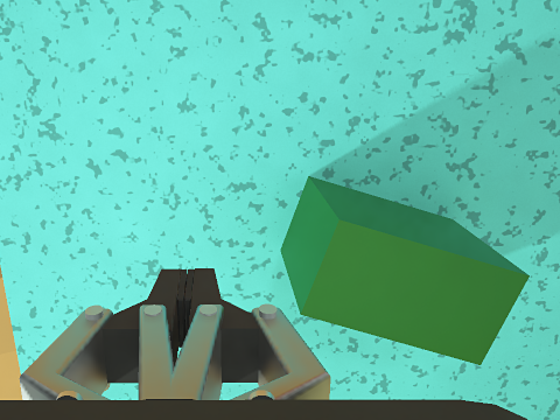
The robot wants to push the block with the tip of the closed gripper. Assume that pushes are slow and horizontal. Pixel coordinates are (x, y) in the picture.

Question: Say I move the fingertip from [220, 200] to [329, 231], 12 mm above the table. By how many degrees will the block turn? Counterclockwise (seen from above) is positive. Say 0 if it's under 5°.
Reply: 0
